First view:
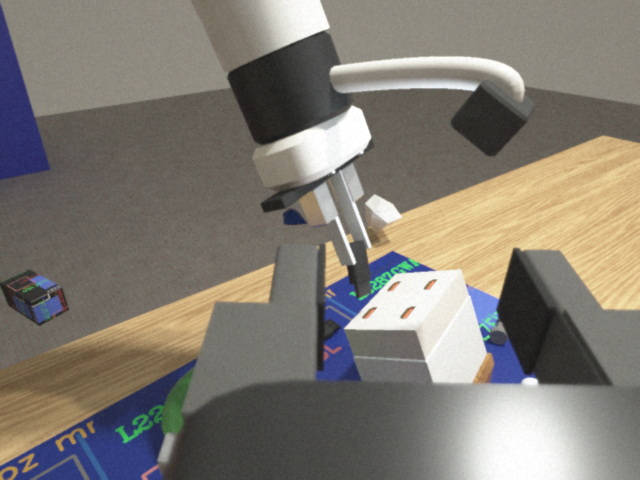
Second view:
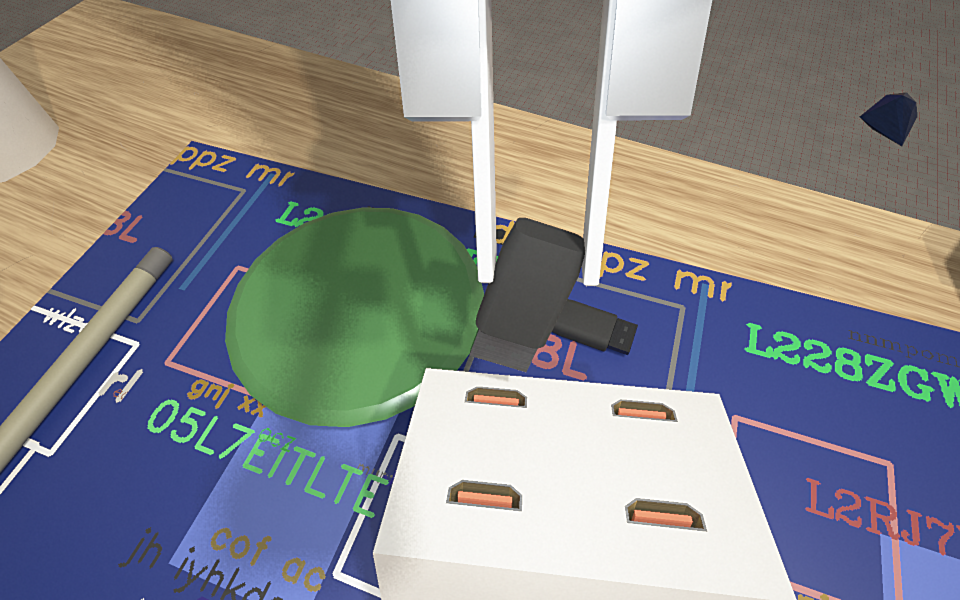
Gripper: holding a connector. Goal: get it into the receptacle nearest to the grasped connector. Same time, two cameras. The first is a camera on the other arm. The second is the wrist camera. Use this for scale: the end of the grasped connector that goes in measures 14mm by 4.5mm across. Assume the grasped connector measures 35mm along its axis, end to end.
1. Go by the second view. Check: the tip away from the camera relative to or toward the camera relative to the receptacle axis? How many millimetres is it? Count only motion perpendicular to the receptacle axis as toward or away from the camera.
Toward, 0.1 mm
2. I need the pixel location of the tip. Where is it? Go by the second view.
(498, 358)
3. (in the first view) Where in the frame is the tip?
(363, 295)
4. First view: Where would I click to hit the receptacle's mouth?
(369, 312)
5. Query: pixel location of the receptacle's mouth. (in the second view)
(496, 396)
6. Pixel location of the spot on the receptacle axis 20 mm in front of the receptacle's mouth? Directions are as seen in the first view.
(359, 285)
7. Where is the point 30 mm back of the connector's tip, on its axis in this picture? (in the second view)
(542, 254)
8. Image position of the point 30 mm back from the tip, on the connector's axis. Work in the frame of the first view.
(355, 249)
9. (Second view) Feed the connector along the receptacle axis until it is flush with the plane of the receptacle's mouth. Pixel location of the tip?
(496, 396)
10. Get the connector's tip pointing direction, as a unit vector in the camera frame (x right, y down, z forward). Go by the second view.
[-0.28, 0.77, 0.58]
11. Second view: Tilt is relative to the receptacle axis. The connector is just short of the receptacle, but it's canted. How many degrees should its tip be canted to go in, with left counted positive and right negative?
-15°
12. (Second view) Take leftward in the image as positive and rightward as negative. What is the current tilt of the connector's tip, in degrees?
15°
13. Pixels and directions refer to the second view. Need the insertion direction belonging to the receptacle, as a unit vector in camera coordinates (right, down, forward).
[-0.02, 0.82, 0.57]
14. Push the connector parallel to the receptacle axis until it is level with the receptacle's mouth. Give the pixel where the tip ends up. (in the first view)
(369, 312)
